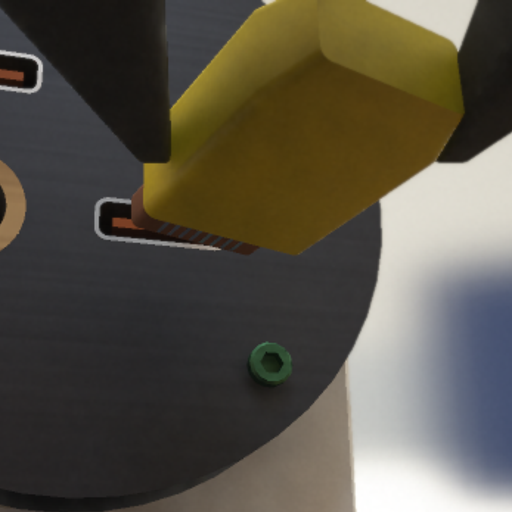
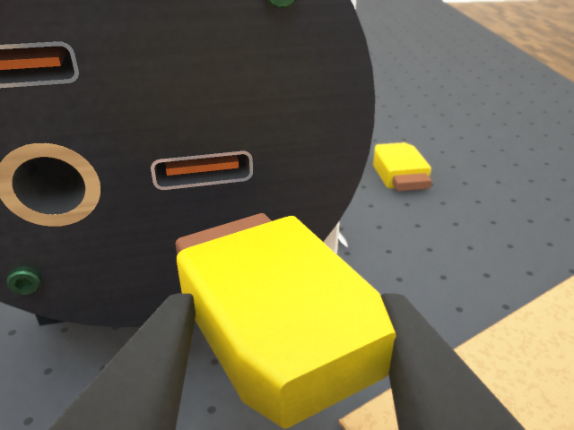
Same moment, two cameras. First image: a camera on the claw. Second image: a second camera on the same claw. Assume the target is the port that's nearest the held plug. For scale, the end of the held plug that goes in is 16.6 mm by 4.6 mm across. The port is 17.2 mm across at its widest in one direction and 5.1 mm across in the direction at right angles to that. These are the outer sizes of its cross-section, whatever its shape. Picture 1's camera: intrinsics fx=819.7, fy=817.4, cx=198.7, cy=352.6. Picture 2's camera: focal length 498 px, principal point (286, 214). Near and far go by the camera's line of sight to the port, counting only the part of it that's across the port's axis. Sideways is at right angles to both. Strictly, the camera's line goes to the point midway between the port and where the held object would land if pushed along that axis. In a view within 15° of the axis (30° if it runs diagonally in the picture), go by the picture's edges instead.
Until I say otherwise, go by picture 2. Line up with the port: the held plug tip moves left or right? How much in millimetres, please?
1.2 mm left
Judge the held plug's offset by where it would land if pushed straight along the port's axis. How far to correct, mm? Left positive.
1.2 mm
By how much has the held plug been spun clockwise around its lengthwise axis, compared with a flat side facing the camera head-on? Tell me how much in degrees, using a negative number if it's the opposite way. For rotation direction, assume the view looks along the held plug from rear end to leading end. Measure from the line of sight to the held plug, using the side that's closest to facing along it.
27
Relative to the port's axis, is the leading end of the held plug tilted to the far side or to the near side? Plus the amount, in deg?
1° to the far side
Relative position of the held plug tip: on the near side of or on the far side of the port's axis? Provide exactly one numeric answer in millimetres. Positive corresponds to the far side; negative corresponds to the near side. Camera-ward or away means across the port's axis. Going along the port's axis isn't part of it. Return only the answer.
6.3
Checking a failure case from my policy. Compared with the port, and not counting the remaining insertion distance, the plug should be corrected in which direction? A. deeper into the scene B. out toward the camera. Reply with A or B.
B
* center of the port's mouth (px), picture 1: (162, 224)
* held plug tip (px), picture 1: (193, 226)
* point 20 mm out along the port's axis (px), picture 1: (193, 146)
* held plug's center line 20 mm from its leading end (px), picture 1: (289, 141)
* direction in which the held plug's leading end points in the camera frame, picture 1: [-0.49, 0.30, 0.81]
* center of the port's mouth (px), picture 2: (203, 170)
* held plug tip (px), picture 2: (222, 235)
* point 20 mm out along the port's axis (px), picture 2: (214, 233)
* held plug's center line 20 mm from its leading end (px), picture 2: (278, 304)
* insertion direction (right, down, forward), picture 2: [-0.22, -0.55, 0.81]
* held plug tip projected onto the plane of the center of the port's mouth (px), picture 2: (215, 197)
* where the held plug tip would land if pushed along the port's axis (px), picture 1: (173, 266)
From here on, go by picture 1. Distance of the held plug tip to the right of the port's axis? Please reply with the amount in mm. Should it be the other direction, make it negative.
3.7
